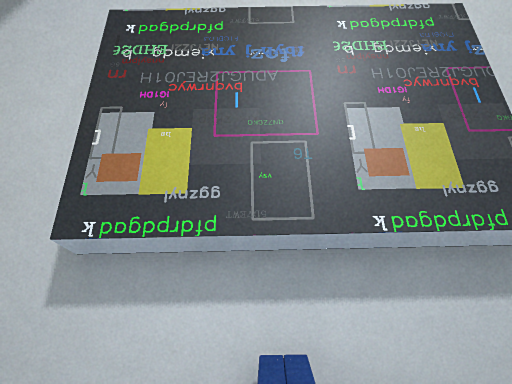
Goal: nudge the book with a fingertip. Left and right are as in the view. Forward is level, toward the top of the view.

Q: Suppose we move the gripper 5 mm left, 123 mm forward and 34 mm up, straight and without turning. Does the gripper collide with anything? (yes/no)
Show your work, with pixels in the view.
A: Path of the gripper's tip: (283, 366) to (268, 74)
Height above the table: 6 mm to 39 mm
After 48 mm, a finger hits the book at (256, 235).
Answer: yes
